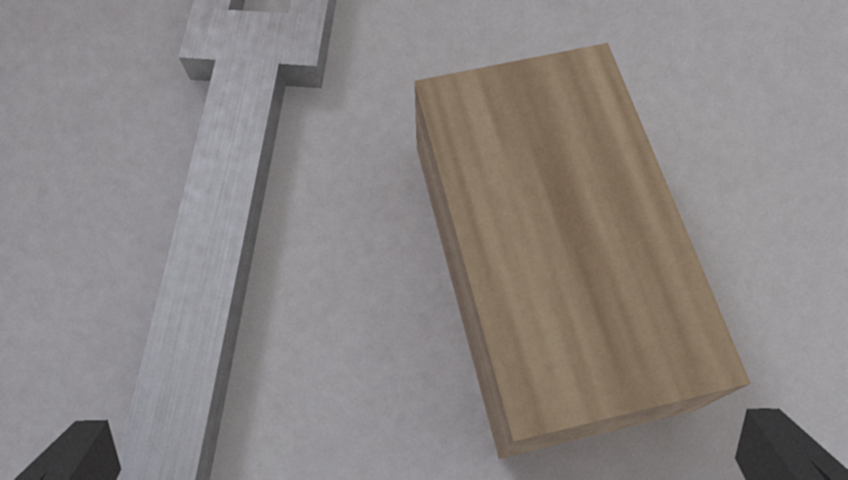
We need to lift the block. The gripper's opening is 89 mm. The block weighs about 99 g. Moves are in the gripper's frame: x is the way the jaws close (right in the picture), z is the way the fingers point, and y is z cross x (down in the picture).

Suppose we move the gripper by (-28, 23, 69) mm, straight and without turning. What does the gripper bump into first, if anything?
The block
